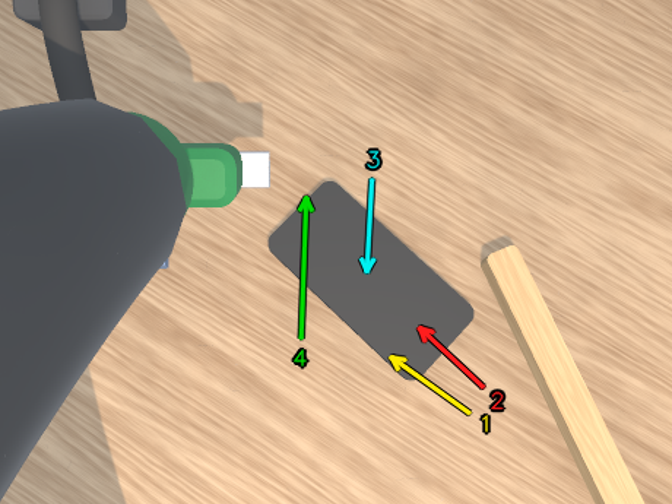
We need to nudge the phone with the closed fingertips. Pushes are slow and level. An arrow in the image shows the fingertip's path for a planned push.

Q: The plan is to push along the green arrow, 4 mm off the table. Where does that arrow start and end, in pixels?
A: From (301, 337) to (306, 198)

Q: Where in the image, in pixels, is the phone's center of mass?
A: (369, 278)

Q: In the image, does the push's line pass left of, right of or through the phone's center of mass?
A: Left of it

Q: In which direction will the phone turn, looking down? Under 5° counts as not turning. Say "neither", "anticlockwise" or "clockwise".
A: clockwise
